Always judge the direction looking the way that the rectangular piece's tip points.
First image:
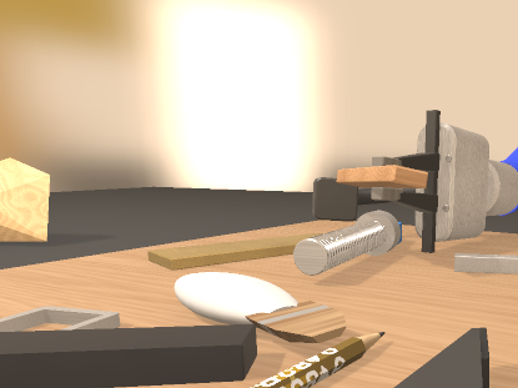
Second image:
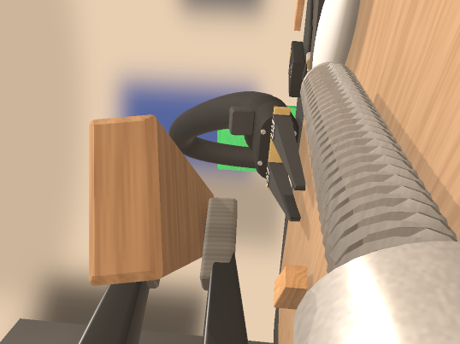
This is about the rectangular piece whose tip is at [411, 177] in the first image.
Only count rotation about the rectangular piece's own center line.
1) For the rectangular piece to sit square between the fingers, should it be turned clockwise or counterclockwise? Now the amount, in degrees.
7° clockwise
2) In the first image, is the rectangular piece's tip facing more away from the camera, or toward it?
Toward
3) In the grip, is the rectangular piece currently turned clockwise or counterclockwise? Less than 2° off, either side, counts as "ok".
Counterclockwise
